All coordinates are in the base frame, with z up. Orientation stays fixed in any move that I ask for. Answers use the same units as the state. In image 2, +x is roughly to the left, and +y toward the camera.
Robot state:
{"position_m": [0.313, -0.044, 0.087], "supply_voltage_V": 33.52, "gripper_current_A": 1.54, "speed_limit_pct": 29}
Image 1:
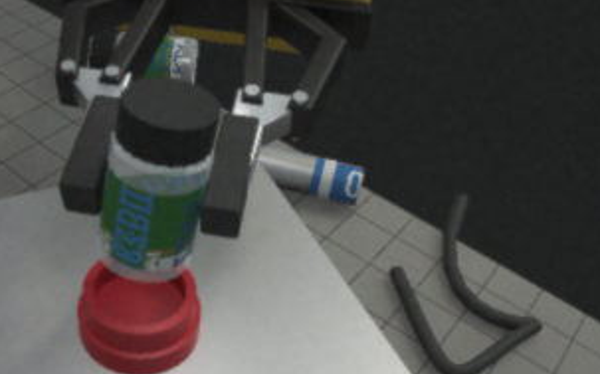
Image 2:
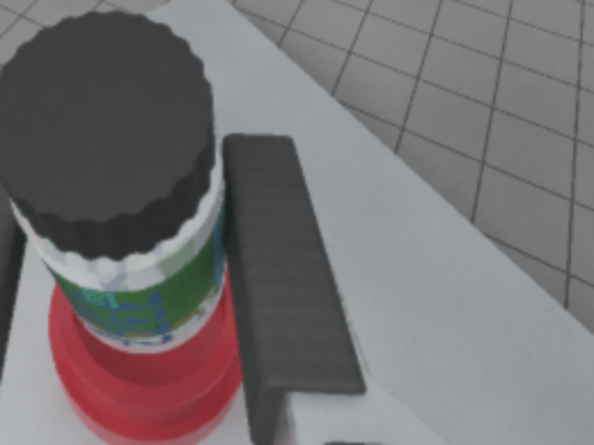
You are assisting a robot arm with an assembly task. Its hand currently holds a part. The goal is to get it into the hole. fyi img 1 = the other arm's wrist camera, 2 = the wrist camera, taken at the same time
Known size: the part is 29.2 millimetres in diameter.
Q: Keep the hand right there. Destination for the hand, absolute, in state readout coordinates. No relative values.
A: [0.313, -0.044, 0.087]
